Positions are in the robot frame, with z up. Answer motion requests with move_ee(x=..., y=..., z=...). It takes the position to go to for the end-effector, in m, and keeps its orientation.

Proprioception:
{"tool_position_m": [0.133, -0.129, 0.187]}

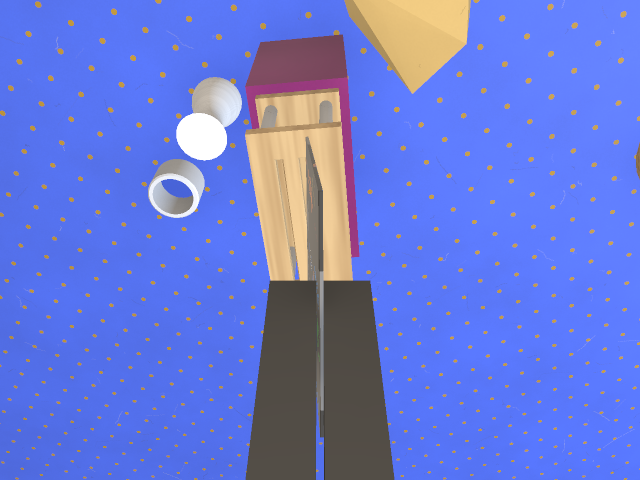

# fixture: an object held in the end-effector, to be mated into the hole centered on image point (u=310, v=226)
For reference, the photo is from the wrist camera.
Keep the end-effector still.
move_ee(x=0.133, y=-0.129, z=0.187)
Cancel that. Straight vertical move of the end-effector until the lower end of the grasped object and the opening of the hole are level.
move_ee(x=0.133, y=-0.129, z=0.175)
